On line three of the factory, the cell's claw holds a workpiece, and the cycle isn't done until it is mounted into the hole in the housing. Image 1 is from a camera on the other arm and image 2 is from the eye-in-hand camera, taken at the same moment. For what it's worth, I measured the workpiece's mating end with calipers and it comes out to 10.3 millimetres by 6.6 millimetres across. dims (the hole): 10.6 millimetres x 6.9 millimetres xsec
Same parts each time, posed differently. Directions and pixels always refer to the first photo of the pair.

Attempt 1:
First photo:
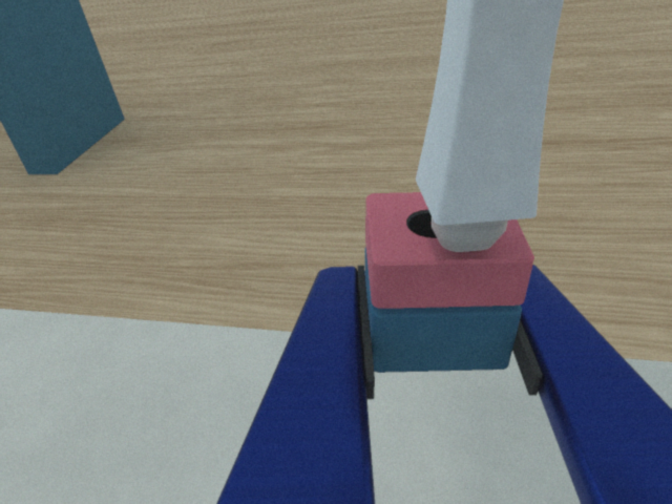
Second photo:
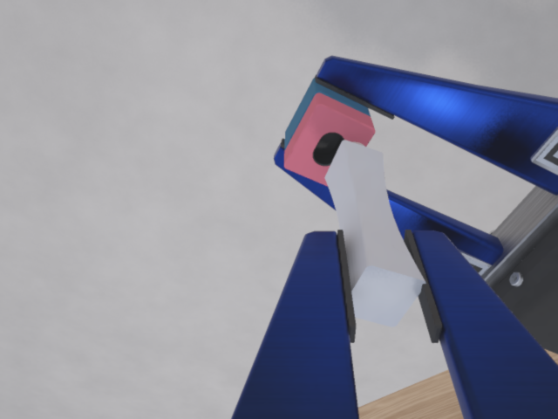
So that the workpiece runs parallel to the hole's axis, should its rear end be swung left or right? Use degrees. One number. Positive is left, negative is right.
0
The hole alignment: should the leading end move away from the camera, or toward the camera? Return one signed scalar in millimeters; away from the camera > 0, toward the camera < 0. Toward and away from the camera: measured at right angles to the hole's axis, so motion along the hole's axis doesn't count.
5
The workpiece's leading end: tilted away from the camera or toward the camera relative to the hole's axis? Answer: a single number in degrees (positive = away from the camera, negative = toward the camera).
0
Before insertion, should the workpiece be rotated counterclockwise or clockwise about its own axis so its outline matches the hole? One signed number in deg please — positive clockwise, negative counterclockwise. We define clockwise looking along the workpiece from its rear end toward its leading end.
6
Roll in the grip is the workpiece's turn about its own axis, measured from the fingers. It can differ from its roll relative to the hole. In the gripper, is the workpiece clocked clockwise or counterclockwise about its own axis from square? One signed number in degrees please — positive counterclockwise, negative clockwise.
-21
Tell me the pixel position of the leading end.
[466, 240]
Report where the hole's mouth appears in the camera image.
[444, 223]
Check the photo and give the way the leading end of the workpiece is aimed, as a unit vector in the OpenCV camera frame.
[0.01, 0.80, 0.61]

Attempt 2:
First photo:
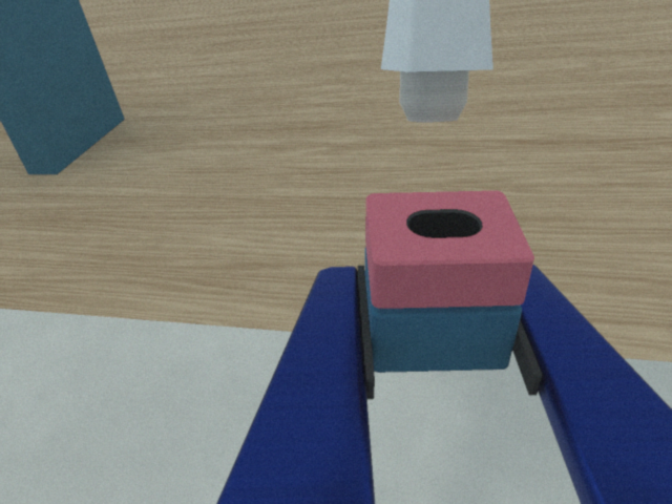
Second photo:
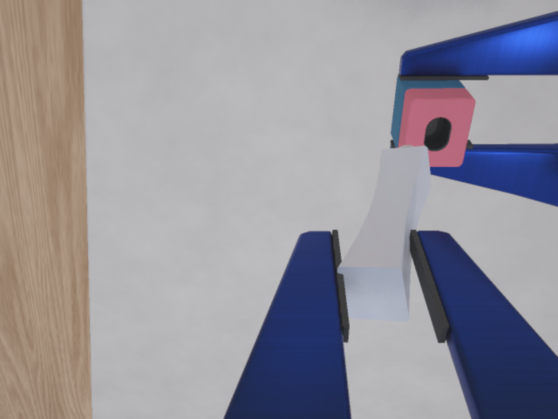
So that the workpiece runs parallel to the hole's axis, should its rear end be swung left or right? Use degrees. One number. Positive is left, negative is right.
-3
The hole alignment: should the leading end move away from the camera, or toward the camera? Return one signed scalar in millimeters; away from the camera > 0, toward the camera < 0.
-10
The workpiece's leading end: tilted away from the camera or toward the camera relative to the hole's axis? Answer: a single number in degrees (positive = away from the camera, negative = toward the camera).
-17
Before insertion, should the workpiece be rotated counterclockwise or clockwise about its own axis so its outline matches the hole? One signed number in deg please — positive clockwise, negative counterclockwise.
14
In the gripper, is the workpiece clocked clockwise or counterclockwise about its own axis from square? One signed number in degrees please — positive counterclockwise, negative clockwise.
13
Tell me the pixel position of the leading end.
[432, 119]
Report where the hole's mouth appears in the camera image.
[444, 223]
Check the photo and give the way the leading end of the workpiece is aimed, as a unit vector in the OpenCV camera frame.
[0.01, 0.94, 0.33]

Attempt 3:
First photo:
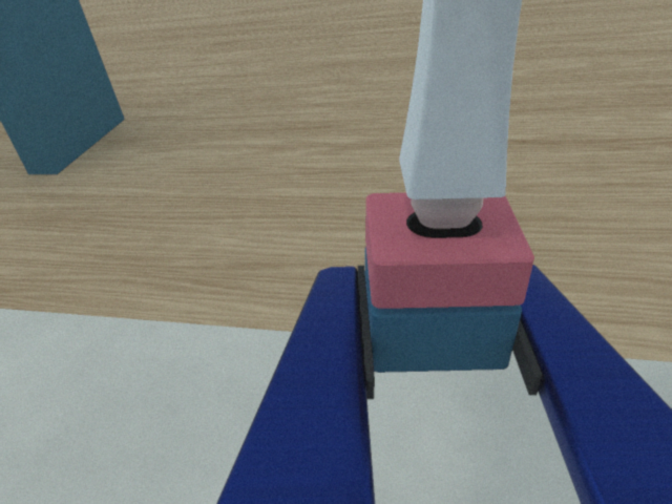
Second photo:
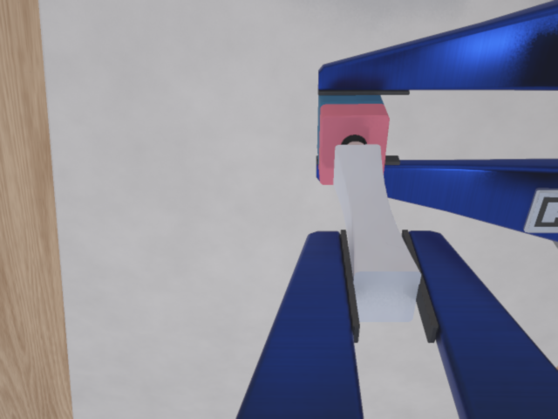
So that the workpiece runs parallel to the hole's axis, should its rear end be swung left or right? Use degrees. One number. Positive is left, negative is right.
0
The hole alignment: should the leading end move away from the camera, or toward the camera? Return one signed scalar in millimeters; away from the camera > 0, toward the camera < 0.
0
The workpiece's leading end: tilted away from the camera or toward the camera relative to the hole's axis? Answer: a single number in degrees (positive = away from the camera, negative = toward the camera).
0
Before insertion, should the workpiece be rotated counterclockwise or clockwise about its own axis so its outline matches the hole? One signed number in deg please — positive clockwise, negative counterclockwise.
0
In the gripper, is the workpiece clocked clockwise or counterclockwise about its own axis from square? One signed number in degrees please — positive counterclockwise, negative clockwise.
0
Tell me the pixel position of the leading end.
[444, 218]
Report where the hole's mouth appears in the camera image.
[444, 223]
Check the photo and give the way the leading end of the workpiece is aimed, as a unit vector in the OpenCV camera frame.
[0.02, 0.80, 0.60]

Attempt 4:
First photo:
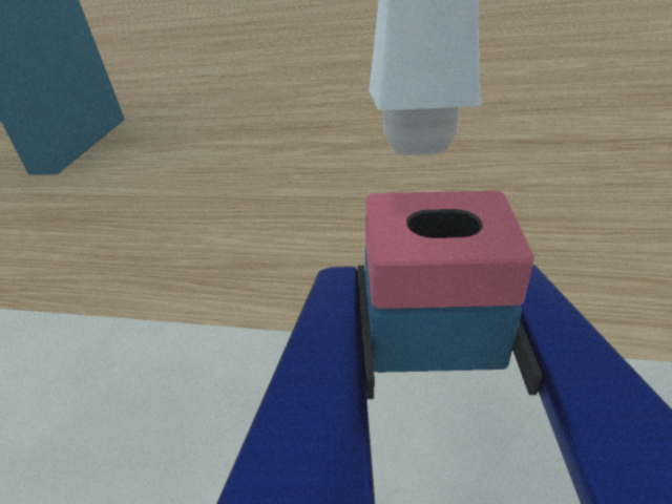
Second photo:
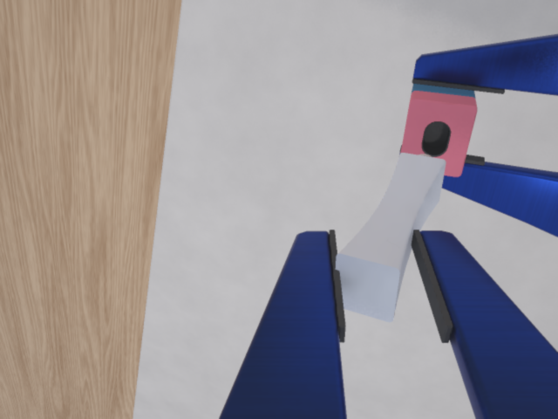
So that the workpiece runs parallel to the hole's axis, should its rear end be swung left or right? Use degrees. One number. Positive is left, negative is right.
-2
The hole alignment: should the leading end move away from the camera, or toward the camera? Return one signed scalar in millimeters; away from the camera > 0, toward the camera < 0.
-1
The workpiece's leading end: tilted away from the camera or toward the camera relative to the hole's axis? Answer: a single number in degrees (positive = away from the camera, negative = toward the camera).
-9
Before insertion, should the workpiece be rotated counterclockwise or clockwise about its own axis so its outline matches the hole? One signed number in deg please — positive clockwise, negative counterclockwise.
3
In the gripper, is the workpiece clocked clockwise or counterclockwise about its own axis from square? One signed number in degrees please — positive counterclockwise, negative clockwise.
-1
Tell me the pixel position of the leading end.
[419, 149]
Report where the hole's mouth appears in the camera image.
[444, 223]
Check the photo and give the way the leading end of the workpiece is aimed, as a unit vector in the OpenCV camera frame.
[0.03, 0.88, 0.47]

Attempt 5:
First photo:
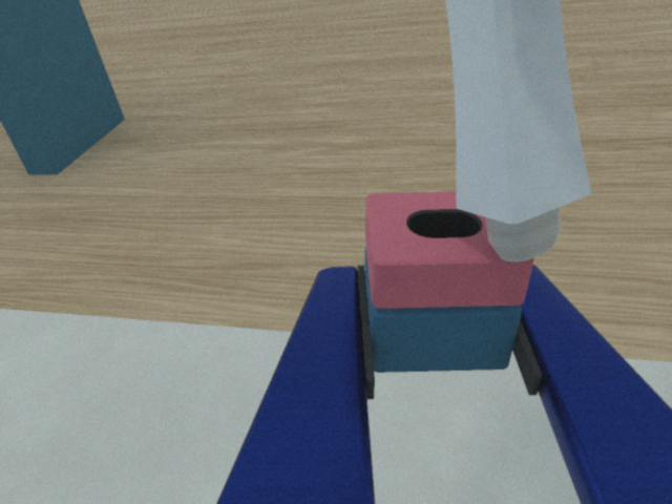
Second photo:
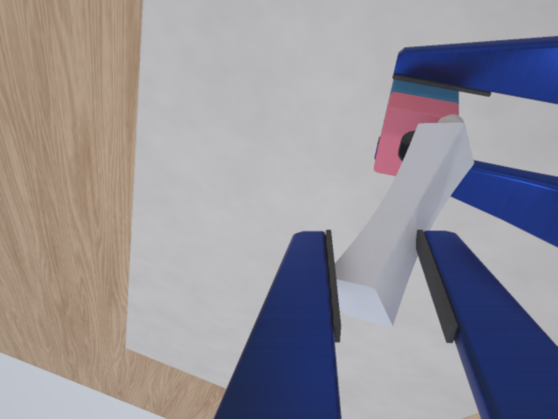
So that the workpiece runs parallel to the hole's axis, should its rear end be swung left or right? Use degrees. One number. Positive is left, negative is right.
-15
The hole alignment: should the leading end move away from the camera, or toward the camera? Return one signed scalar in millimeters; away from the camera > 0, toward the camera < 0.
5
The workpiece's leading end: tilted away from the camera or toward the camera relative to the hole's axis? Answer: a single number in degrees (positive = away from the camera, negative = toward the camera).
-12
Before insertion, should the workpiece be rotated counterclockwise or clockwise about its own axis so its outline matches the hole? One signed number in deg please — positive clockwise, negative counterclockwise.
26
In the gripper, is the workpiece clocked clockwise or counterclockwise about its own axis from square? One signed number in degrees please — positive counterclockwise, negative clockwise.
26
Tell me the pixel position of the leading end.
[526, 251]
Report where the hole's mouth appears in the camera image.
[444, 223]
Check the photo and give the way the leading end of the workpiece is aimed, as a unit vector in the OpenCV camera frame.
[0.21, 0.91, 0.35]

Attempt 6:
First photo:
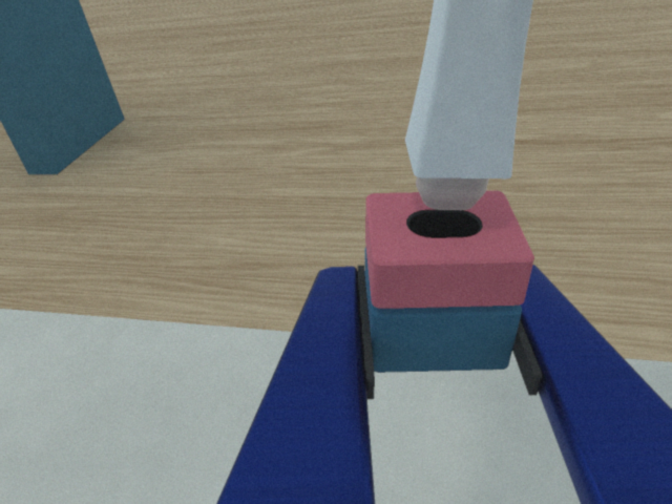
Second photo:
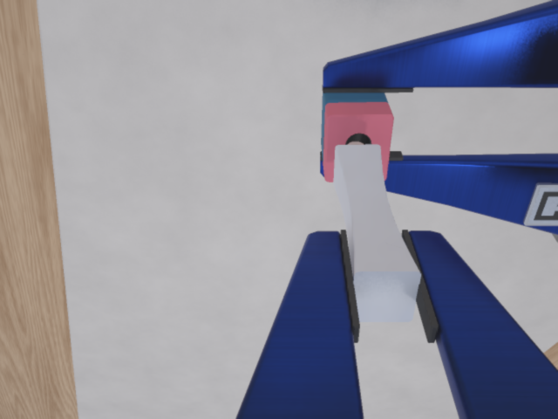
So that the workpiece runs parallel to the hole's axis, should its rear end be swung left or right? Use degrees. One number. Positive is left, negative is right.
2
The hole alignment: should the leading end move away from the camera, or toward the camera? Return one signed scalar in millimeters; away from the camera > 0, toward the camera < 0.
-2
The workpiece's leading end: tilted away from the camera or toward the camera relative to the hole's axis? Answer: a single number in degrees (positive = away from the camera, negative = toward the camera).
-1
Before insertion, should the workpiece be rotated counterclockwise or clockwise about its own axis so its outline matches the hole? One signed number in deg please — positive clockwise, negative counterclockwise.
0
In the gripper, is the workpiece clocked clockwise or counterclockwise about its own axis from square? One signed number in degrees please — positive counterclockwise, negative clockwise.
0
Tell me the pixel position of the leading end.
[448, 201]
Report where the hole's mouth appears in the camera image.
[444, 223]
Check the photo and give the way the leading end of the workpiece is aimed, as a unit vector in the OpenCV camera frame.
[-0.02, 0.80, 0.60]
